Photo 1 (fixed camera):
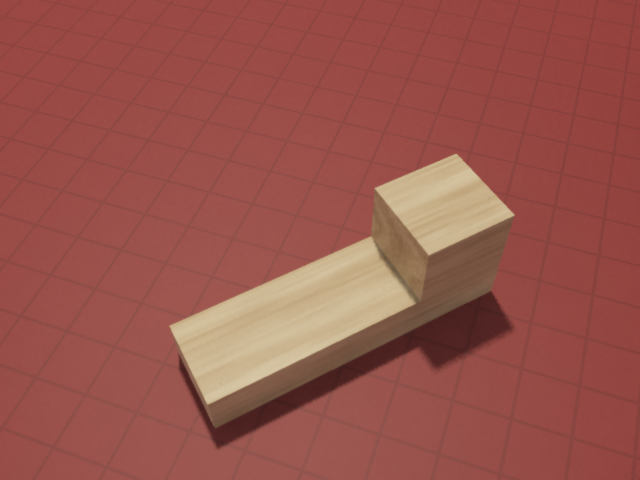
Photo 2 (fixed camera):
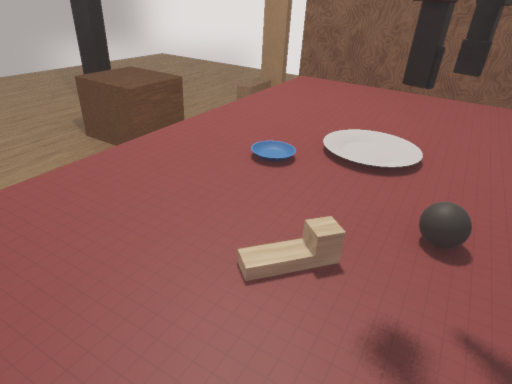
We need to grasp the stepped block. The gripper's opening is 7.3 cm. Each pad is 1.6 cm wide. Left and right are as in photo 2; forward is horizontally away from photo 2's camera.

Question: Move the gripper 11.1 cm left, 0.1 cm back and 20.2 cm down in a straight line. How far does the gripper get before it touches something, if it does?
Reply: About 18.4 cm
